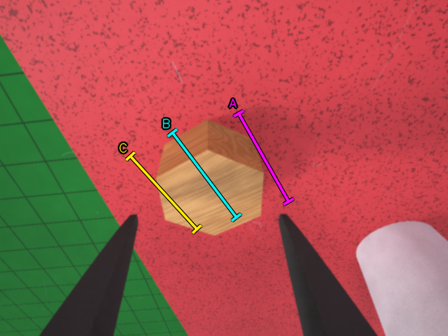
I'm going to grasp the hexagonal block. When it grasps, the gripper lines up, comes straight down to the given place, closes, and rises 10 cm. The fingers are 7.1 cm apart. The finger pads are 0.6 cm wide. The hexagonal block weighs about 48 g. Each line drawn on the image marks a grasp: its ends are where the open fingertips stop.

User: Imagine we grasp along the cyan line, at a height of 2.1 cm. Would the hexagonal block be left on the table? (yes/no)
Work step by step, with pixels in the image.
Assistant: Open fingertips: (172, 132) and (236, 217)
Way in: clear.
The fingers overlap it by 1.0 cm from their tips.
Width at the pads: 5.4 cm
Once gripped, the pads press on it head-on.
Weight: about 48 g
Center of mass: (211, 178), 0.1 cm horizontally from the middle of where it's gripped
The pads can hold that.
Answer: no
